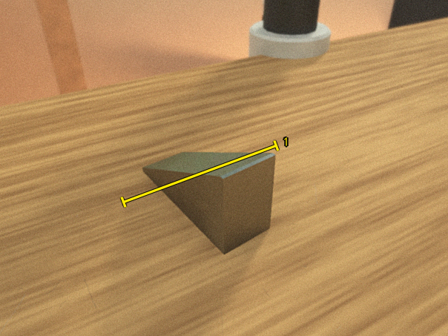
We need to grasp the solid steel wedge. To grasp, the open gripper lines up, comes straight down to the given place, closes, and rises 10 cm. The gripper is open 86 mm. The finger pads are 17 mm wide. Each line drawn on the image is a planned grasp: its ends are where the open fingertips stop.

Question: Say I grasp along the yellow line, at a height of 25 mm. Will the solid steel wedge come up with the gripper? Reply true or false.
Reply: true
